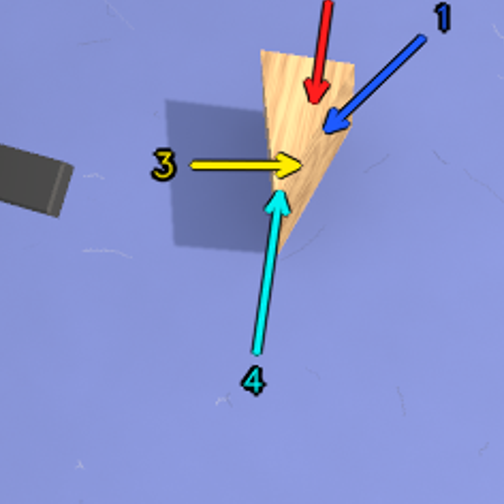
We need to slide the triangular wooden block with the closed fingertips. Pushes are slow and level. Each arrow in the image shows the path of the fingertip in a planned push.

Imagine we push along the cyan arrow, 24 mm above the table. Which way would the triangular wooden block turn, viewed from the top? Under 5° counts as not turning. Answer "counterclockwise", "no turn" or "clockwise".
no turn
